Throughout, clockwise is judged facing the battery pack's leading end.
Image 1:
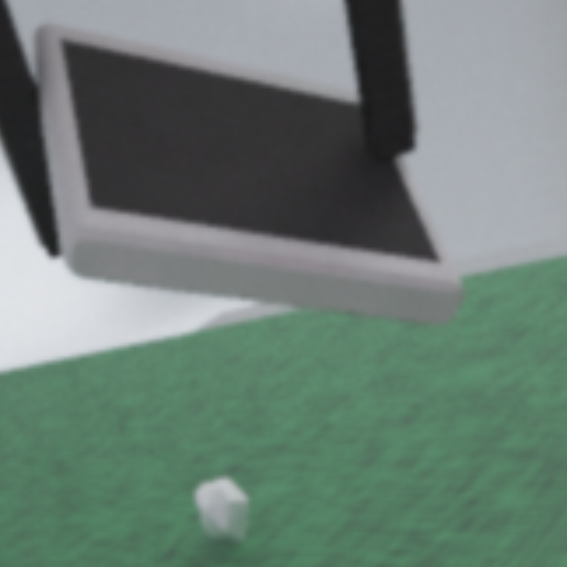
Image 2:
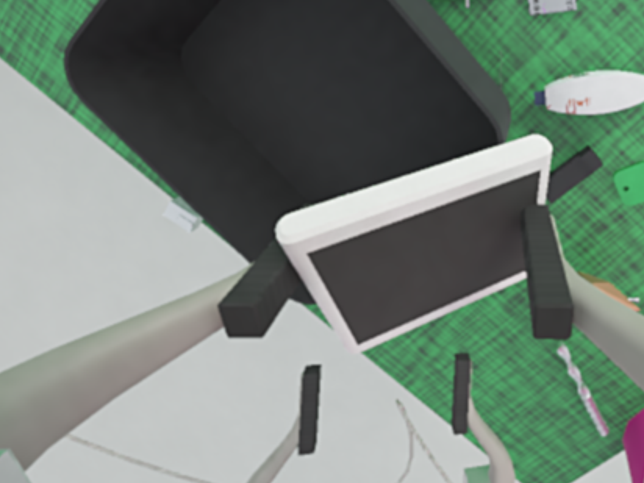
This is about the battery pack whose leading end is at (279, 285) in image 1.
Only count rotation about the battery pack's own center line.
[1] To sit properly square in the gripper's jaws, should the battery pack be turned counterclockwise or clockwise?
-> counterclockwise
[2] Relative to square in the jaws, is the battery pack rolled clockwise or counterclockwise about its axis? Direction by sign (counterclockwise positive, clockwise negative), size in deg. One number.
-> -25.5
